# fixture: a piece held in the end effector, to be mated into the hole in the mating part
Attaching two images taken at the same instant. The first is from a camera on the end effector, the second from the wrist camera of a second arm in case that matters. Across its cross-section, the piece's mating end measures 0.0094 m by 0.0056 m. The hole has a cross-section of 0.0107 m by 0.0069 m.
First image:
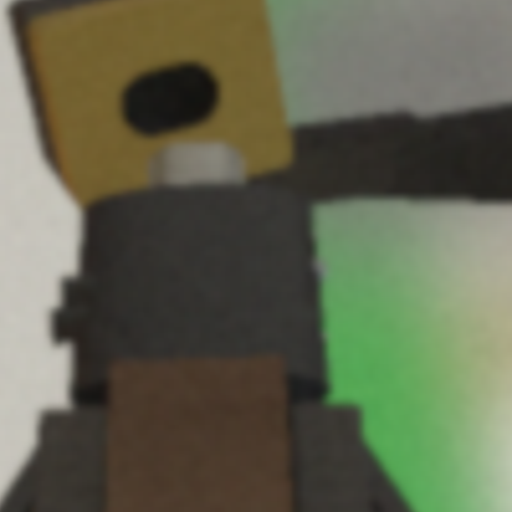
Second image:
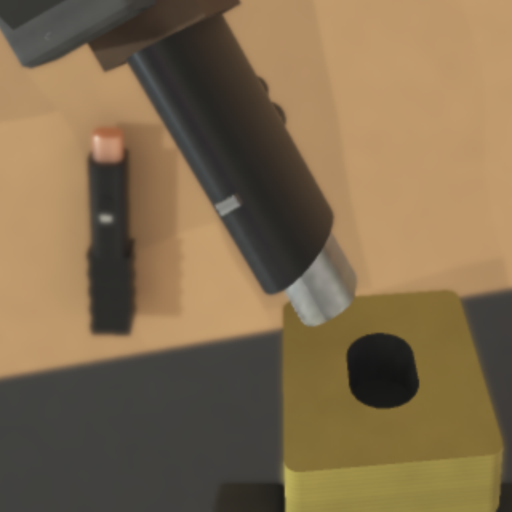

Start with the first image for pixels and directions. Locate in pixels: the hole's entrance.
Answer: [170, 99]

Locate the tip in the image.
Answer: [195, 163]

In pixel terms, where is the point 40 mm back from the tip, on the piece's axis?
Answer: [200, 493]

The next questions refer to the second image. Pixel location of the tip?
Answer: [332, 301]

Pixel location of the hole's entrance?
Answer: [382, 368]

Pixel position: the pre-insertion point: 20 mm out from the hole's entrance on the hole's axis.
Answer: [382, 196]

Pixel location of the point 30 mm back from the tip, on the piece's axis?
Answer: [175, 30]

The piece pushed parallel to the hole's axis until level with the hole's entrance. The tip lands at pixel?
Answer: [333, 369]

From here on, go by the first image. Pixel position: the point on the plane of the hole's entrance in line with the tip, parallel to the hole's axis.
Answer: [176, 145]

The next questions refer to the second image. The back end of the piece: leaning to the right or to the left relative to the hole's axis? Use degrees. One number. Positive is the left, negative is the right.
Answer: 29

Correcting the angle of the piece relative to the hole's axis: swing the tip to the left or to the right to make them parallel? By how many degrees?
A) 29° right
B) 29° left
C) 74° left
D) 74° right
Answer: B

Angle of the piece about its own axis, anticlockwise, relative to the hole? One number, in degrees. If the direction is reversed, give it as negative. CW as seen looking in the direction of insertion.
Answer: -5

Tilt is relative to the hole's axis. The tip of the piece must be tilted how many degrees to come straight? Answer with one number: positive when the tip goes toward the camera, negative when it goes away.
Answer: -17°

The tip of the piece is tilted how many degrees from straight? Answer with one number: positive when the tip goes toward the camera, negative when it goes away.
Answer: +17°
